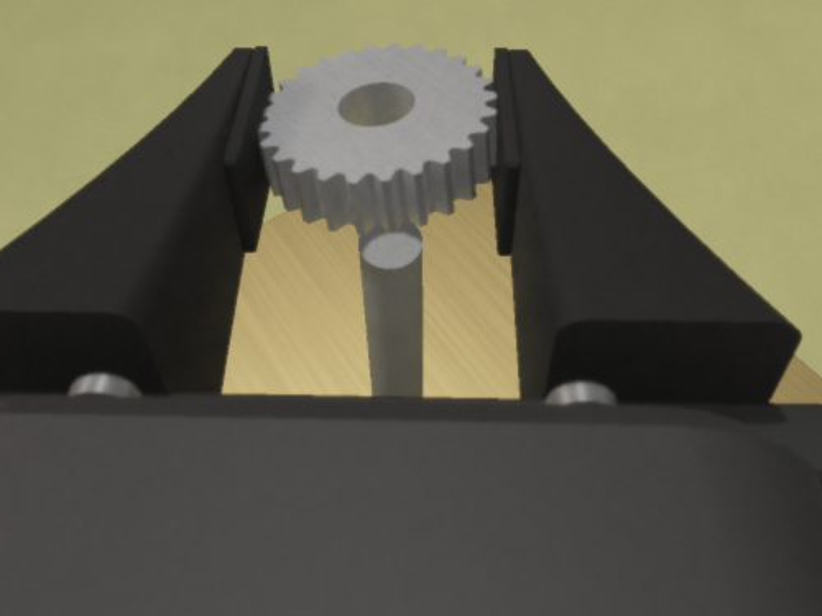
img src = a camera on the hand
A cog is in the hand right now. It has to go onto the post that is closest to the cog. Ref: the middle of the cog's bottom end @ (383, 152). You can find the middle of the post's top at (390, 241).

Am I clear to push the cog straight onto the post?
No. Swing the cog's upper end 4.2° right and 9.8° toward the camera, pivoting on its bottom. Move the cog 0.6 mm toward the camera. Then guide it straight on.
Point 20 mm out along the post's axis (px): (385, 142)
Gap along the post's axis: 17.5 mm
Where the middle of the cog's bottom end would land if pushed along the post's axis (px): (387, 237)
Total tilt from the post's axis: 10.6°
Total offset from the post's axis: 0.7 mm
